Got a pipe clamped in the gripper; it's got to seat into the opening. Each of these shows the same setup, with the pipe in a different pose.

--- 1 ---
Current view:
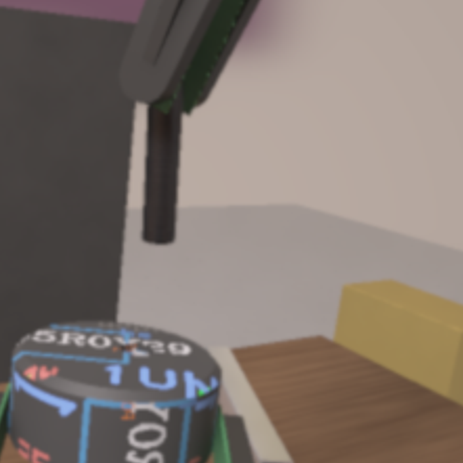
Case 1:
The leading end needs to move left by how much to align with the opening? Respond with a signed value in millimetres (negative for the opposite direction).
2.5
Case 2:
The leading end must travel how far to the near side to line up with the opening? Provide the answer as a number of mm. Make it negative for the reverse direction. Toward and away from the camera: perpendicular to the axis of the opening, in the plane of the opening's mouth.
4.6
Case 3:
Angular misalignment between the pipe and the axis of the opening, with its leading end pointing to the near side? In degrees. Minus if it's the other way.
-8
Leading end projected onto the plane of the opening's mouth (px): (147, 343)
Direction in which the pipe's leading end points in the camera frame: [-0.02, 0.95, 0.32]

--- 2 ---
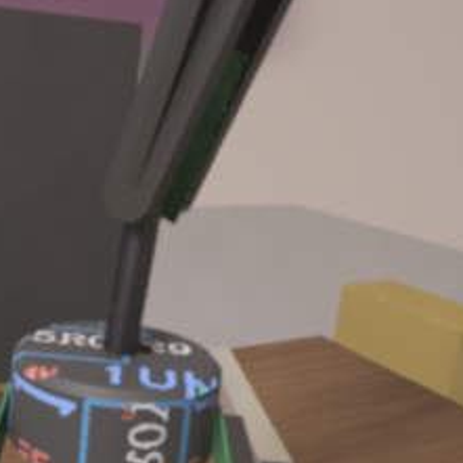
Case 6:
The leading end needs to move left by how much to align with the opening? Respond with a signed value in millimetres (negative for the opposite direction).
-3.9
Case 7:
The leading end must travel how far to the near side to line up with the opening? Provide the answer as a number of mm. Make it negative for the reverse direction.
-5.1
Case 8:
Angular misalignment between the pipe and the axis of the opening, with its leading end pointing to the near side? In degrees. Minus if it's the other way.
8
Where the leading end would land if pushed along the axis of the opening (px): (118, 355)
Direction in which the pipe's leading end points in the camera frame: [-0.17, 0.98, 0.06]

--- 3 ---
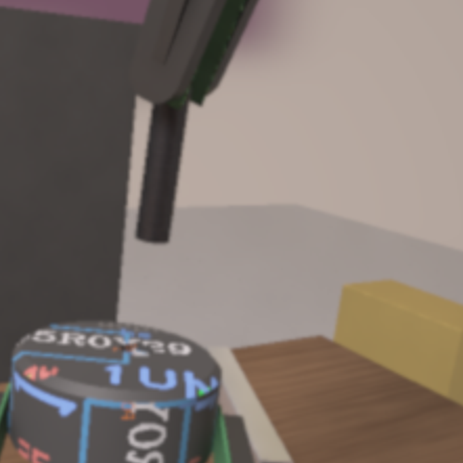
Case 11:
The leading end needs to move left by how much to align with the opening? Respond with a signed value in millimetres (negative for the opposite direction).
1.0
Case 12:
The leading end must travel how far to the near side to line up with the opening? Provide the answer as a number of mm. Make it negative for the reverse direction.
-1.2
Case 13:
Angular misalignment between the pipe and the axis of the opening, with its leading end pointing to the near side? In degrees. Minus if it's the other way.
-4
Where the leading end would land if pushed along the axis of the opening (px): (140, 351)
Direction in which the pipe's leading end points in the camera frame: [-0.11, 0.96, 0.26]

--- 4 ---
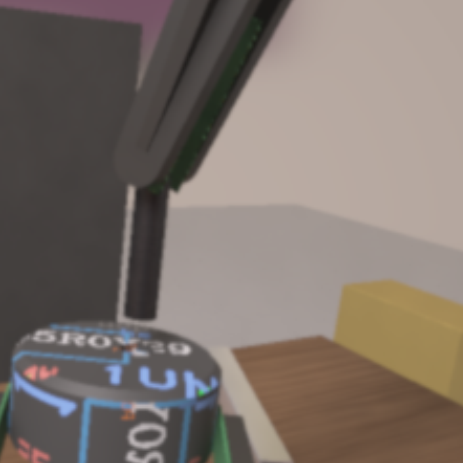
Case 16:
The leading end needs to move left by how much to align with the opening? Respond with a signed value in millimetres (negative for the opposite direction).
0.0
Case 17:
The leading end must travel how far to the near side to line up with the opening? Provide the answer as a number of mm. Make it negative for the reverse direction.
0.0
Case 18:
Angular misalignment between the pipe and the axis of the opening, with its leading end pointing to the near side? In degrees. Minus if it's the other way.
0
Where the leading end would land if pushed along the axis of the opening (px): (136, 349)
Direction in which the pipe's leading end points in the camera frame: [-0.08, 0.98, 0.20]

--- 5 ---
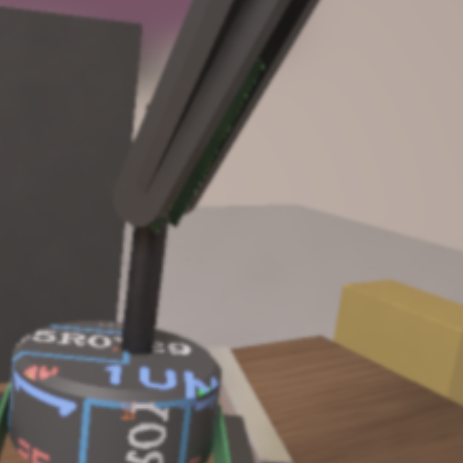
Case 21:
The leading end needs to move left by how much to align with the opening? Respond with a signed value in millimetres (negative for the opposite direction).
0.0
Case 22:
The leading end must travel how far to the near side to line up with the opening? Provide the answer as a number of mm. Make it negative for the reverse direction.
0.0
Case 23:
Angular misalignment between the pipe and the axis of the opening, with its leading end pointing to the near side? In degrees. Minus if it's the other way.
-3
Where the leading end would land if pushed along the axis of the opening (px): (136, 349)
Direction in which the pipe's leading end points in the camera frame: [-0.09, 0.96, 0.25]

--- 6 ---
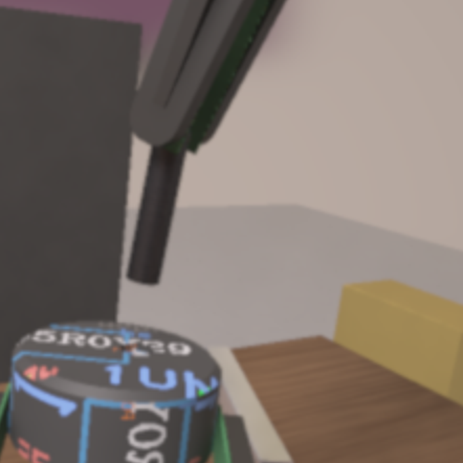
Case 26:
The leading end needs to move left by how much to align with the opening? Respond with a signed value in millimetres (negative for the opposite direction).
-0.2
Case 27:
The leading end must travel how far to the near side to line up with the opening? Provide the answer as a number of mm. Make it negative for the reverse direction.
-1.3
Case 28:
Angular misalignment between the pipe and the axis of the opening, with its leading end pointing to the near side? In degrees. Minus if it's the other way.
-3
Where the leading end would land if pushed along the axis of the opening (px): (135, 350)
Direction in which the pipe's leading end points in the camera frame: [-0.17, 0.95, 0.25]

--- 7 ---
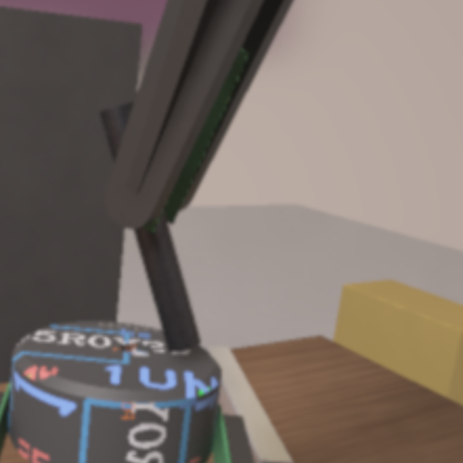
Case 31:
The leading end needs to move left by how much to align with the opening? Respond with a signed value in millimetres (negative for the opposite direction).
10.8
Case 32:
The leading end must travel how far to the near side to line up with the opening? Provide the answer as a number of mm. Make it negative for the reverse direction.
-2.8
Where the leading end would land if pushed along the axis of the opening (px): (183, 358)
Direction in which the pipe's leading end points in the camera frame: [0.28, 0.95, 0.15]

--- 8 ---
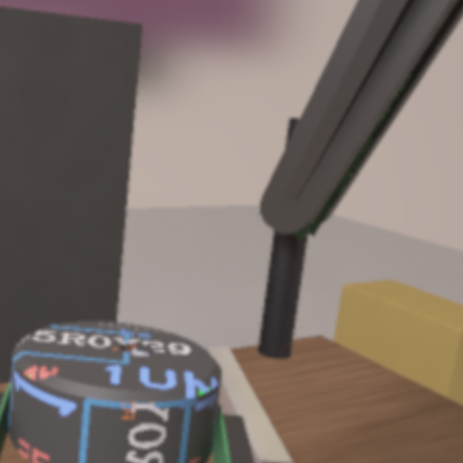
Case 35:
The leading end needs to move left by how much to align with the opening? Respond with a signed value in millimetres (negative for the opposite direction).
31.8
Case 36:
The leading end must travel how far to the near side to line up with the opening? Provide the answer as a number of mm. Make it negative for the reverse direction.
9.8
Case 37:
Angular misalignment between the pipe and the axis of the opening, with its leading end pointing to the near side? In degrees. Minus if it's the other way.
0
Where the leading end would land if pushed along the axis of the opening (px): (273, 354)
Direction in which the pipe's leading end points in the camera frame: [-0.08, 0.98, 0.20]
